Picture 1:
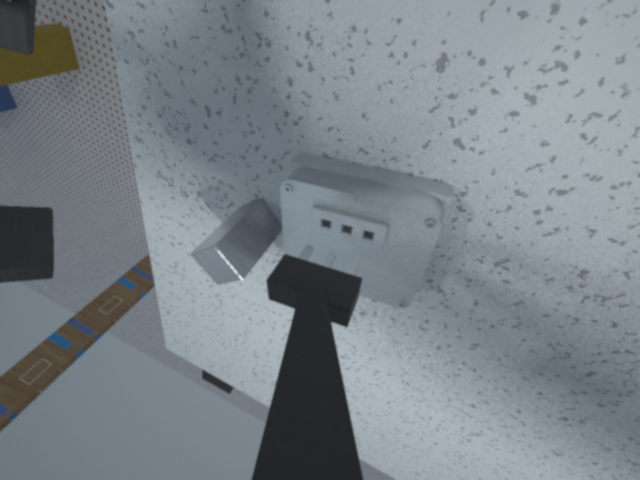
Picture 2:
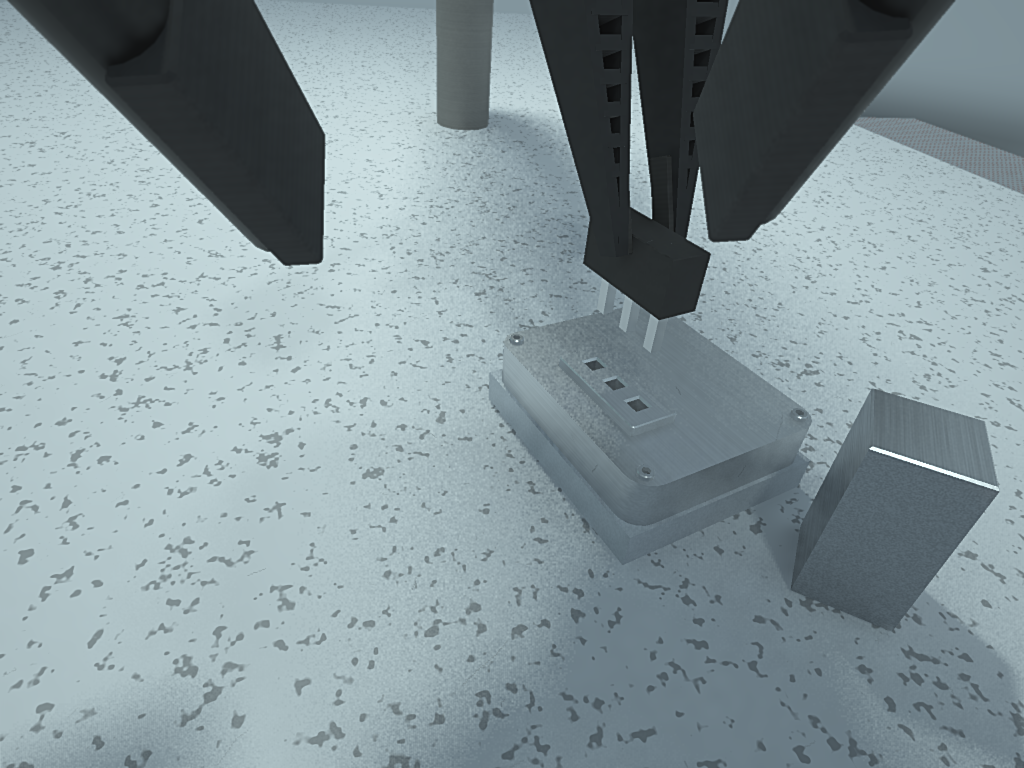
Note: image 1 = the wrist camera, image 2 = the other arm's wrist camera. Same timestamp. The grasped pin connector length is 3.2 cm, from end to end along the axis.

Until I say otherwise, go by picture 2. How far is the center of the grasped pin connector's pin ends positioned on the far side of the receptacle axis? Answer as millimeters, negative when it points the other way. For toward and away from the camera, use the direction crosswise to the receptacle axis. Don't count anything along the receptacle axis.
-0.6

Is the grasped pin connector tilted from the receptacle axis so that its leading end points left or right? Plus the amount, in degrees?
0°
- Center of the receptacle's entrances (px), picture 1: x=346, y=230
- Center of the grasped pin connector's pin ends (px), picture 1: x=332, y=254
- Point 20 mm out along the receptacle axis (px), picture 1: x=334, y=253
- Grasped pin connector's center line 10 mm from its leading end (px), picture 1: x=325, y=268
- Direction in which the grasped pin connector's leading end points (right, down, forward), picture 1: [0.37, -0.61, 0.70]
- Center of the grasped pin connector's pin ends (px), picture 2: x=627, y=328
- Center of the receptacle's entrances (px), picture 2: x=615, y=382
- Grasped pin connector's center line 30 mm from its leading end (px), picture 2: x=646, y=237
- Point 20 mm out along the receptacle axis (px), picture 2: x=626, y=331
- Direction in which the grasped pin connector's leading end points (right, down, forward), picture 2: [-0.07, 0.80, 0.59]
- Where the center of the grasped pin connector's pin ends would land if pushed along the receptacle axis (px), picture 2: x=615, y=383
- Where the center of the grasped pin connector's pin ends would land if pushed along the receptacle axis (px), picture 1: x=345, y=229
